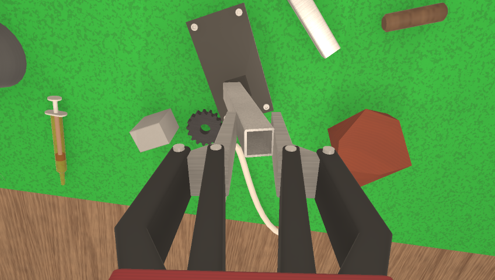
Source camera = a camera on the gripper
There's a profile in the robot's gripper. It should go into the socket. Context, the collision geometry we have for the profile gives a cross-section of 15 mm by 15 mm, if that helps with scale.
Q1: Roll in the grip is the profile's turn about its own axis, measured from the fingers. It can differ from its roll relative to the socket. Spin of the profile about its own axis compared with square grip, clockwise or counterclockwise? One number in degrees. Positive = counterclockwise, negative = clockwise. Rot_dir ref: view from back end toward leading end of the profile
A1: 0

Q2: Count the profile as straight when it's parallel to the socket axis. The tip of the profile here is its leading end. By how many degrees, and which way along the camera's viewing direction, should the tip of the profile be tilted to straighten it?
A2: 4° toward the camera

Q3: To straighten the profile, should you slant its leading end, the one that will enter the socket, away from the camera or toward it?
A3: toward

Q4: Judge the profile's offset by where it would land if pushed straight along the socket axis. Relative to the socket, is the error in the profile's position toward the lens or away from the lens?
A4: Away from the lens

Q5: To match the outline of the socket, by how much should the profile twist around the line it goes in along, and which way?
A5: Anticlockwise, 17°.

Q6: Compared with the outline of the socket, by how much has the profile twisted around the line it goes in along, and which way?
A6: Clockwise, 17°.

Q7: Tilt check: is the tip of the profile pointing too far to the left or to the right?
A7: left

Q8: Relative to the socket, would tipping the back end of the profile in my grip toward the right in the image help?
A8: No

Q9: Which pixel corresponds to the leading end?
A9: [231, 91]

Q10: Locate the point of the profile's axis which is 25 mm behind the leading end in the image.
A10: [235, 98]

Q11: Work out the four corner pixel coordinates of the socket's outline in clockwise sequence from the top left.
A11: [226, 82], [244, 77], [249, 94], [232, 99]

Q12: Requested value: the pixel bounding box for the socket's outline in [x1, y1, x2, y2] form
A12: [226, 77, 249, 99]

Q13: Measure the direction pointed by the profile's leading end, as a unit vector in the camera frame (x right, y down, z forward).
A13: [-0.17, -0.38, 0.91]

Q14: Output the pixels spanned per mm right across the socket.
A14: 1.2

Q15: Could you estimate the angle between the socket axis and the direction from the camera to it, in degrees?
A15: 15°

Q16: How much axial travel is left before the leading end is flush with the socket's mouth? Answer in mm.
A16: Hard to tell at this size: probably 0 to 26 mm. A closer look would help.

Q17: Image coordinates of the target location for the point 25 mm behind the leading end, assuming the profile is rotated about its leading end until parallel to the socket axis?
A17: [229, 99]

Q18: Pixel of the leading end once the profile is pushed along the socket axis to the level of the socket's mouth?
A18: [232, 89]
